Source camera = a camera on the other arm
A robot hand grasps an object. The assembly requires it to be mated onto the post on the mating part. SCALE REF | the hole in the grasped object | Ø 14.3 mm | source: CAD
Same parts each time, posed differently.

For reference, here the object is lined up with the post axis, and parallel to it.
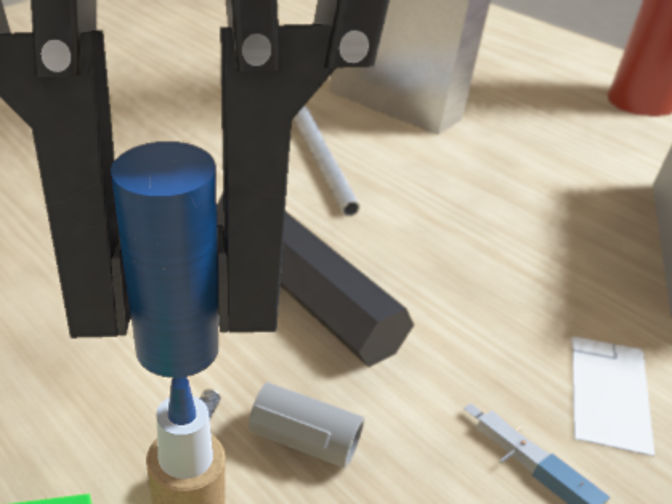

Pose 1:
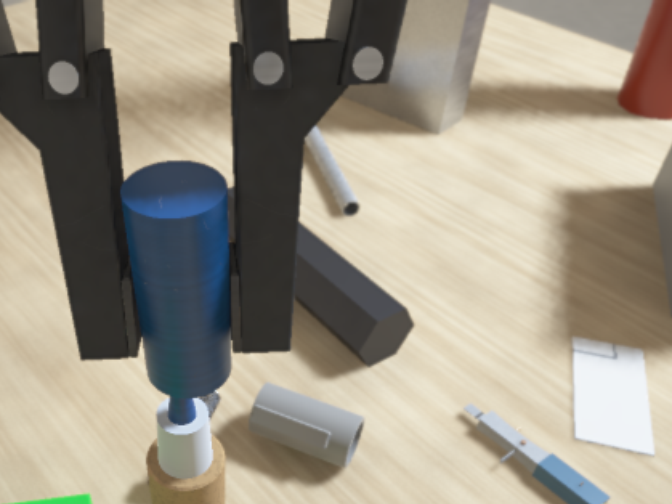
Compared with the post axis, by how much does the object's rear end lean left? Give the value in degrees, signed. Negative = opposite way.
1
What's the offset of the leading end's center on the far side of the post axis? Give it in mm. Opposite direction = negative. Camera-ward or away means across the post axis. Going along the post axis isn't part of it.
-4.7
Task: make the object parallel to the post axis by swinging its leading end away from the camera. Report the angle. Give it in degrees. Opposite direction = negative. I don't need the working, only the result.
0

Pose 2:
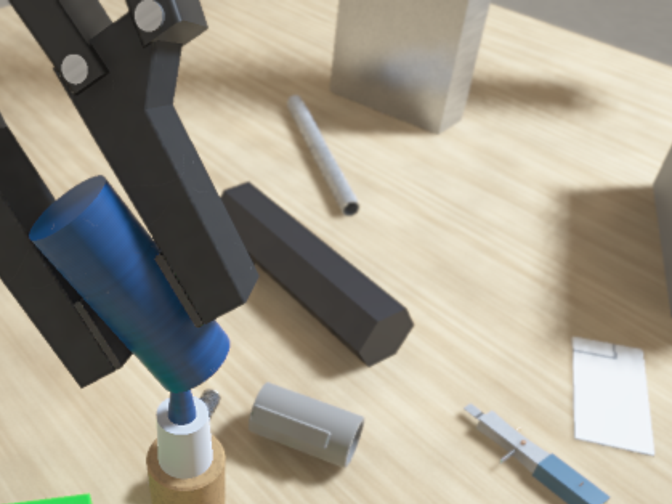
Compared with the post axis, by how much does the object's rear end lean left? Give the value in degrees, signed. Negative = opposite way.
31
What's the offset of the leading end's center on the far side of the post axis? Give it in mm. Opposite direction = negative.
-1.0
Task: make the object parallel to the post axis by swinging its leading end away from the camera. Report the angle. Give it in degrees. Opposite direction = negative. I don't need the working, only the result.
9

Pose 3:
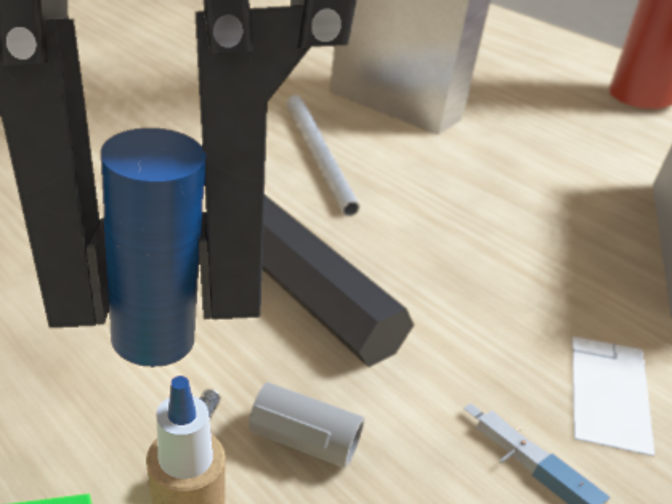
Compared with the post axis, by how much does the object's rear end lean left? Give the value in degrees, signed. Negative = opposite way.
-5
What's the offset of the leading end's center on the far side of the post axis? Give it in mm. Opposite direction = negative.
1.8

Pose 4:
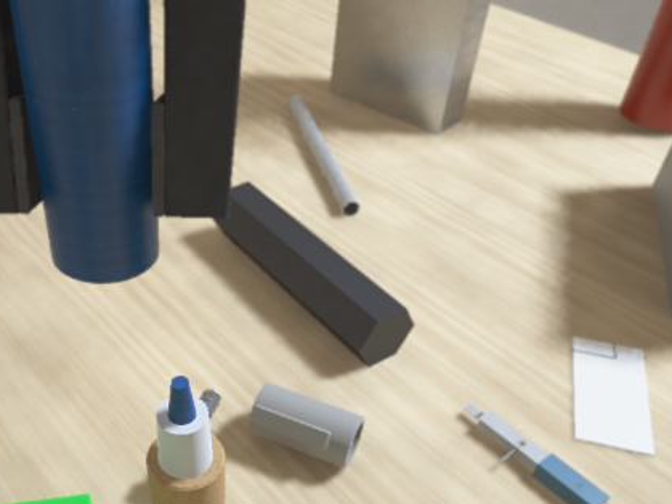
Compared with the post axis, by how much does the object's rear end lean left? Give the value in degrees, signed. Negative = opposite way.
-3
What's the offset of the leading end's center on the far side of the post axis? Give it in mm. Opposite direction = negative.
-10.9
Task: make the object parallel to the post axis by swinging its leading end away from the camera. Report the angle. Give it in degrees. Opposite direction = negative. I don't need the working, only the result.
2

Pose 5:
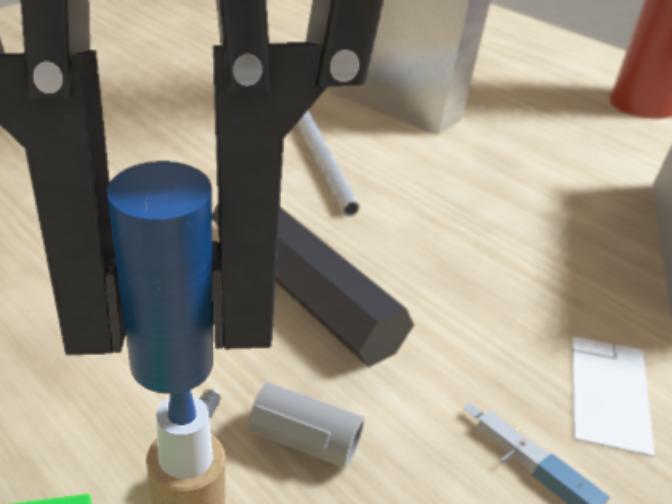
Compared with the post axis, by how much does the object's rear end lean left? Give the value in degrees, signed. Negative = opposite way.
-1
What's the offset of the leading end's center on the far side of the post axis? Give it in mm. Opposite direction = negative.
-1.9
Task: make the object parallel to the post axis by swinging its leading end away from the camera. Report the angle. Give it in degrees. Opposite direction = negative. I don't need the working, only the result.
-1

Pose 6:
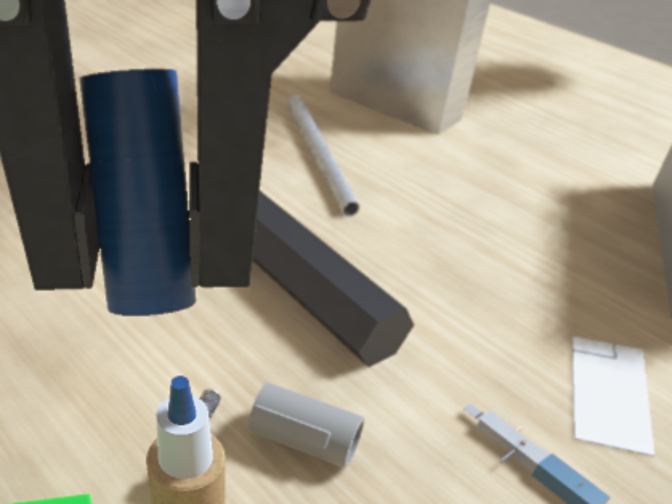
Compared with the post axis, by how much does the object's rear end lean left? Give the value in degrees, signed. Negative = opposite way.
0
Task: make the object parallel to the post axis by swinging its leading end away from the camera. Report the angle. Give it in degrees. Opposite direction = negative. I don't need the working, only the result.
29
